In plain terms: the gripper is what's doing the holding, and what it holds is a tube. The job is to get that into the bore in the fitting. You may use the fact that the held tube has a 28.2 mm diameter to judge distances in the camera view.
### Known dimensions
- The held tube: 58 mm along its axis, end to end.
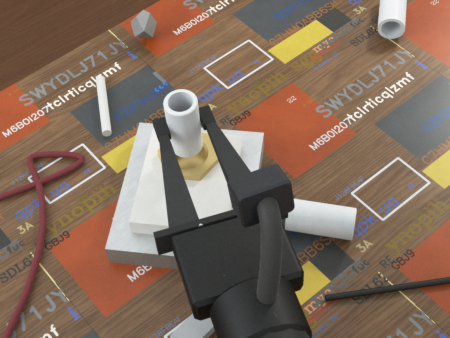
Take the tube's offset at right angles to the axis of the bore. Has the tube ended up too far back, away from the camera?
Yes
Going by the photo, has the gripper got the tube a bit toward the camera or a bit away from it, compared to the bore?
A bit away from the camera, 2.2 mm.
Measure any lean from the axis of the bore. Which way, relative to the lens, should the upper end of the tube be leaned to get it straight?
Away from the lens
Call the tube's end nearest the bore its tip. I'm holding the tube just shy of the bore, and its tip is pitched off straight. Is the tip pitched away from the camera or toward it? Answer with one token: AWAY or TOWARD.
AWAY
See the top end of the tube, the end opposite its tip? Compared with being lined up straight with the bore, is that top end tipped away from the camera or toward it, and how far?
Toward the camera, 2.4 degrees.
